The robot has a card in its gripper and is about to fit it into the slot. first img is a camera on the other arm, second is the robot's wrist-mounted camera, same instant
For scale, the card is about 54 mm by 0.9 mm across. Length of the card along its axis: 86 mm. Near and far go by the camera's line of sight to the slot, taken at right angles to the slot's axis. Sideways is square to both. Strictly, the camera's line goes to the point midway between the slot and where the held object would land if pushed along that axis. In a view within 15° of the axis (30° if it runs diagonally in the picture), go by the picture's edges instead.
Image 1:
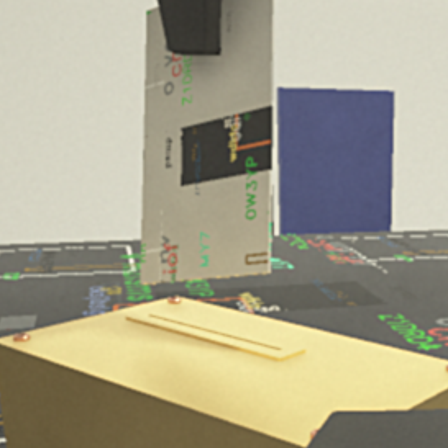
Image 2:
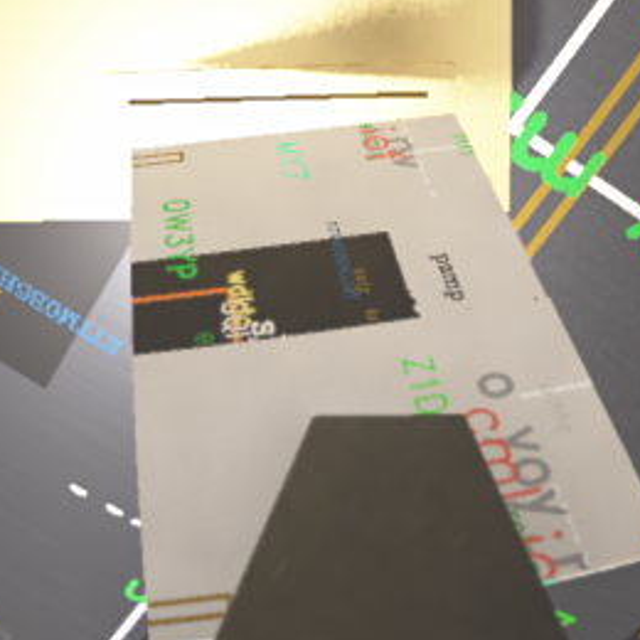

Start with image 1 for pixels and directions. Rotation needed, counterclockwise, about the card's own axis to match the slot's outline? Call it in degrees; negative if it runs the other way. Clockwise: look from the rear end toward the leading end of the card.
0
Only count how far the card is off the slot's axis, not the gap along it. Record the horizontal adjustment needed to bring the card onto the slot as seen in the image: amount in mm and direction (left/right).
2.0 mm right
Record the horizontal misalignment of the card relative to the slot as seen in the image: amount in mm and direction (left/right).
2.0 mm left
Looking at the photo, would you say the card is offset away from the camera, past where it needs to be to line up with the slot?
Yes
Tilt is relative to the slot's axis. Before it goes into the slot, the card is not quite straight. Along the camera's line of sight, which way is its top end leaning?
Away from the camera
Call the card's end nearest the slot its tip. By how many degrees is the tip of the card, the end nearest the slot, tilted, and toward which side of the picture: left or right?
4° to the left
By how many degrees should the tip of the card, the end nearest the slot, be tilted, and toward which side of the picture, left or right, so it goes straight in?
4° to the right
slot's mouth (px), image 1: [210, 331]
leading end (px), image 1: [201, 279]
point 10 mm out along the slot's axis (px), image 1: [209, 297]
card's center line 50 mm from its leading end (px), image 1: [204, 108]
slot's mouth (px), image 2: [274, 98]
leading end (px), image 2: [295, 131]
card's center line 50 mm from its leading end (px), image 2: [352, 354]
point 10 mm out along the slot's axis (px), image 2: [268, 114]
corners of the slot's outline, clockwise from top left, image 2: [131, 98], [422, 90], [423, 98], [132, 106]
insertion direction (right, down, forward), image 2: [-0.01, -0.32, 0.95]
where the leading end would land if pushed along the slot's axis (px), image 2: [302, 106]
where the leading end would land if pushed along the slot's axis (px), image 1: [203, 327]
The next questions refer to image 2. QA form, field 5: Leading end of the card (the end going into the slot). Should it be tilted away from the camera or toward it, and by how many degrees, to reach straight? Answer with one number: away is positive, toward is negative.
11°
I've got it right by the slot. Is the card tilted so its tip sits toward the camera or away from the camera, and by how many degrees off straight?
Tip toward the camera, 11°
